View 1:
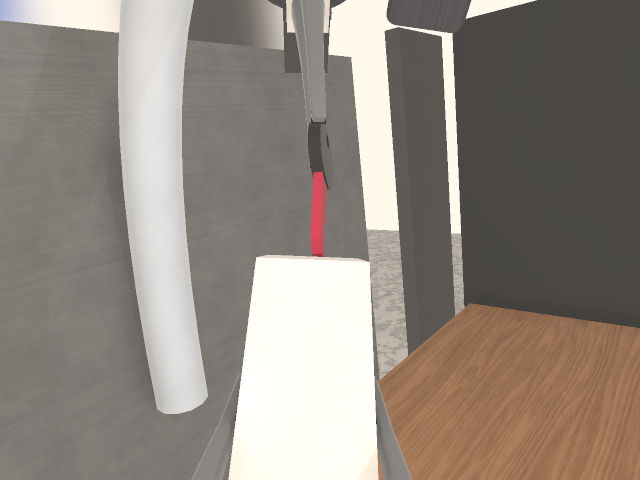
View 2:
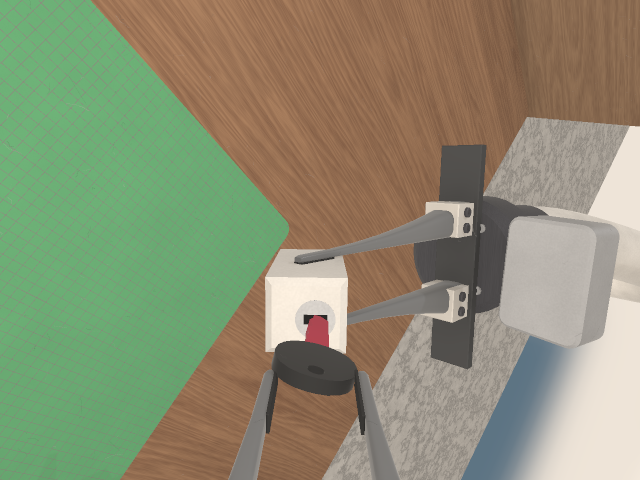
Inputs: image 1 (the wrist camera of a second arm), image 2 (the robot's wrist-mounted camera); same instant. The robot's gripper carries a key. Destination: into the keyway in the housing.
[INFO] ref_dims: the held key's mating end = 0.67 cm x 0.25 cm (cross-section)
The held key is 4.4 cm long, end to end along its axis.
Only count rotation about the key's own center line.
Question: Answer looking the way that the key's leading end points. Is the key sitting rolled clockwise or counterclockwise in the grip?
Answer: clockwise

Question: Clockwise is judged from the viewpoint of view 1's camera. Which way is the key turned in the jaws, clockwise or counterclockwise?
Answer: counterclockwise

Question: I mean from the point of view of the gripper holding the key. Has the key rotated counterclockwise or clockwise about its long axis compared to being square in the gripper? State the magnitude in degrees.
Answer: clockwise, 14 deg
